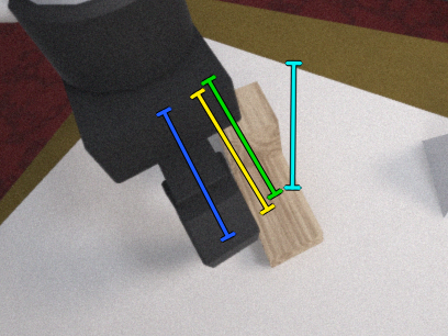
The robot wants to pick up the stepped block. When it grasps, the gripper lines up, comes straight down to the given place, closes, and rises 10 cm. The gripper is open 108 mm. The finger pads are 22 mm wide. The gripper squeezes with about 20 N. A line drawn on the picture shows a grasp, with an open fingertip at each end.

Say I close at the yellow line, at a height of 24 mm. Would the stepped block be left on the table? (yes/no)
no
